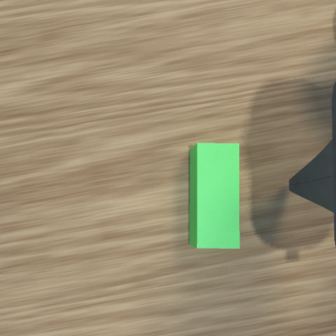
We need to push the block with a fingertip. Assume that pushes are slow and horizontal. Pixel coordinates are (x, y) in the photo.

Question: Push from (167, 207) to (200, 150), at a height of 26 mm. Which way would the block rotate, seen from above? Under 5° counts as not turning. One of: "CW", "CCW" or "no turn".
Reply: CW
